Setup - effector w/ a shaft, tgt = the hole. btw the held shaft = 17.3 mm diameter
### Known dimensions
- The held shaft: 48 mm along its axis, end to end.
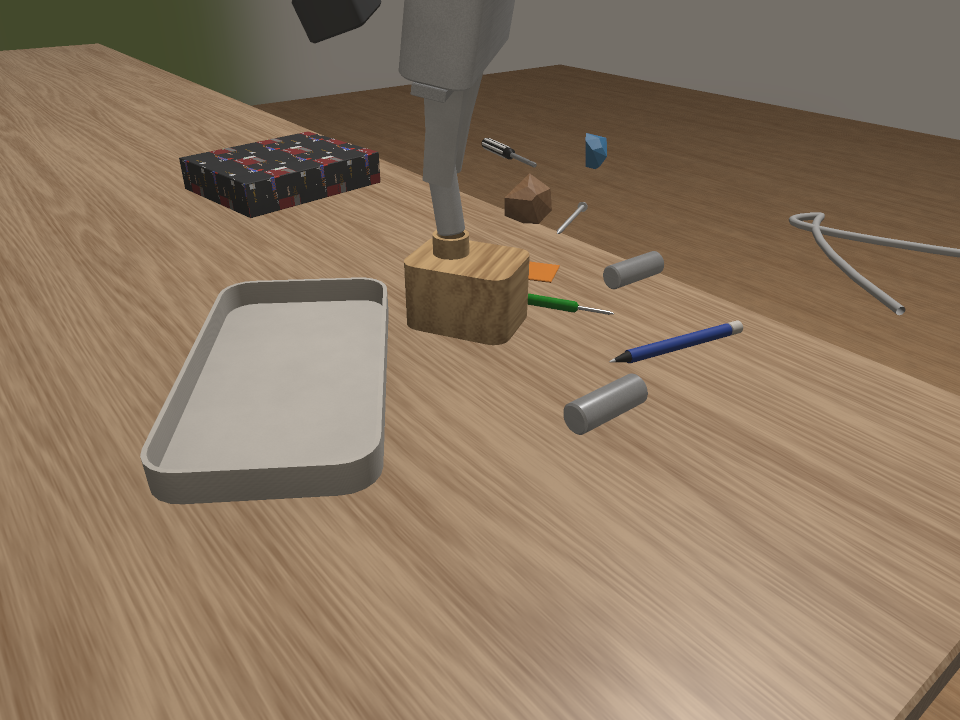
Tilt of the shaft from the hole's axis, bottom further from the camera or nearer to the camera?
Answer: Nearer

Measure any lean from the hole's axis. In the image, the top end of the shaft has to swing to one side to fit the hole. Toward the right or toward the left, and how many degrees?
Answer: Toward the right, 8°

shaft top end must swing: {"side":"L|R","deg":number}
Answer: {"side":"R","deg":8}

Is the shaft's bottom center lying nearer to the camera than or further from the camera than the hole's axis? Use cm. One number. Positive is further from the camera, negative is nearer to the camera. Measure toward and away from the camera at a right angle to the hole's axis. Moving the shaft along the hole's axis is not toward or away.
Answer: -0.69

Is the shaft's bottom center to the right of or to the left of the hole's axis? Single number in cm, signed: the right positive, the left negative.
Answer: 0.05
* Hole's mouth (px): (450, 234)
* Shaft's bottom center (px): (451, 232)
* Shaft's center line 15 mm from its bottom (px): (447, 208)
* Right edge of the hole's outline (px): (465, 233)
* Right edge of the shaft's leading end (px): (463, 230)
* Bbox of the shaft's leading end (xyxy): [439, 228, 463, 235]
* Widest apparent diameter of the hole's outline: 28 px
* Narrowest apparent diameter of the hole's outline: 10 px
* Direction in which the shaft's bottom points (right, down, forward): [0.14, 0.90, 0.41]
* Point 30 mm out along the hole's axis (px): (450, 187)
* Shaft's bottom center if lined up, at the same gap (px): (450, 228)
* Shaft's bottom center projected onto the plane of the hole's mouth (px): (451, 238)
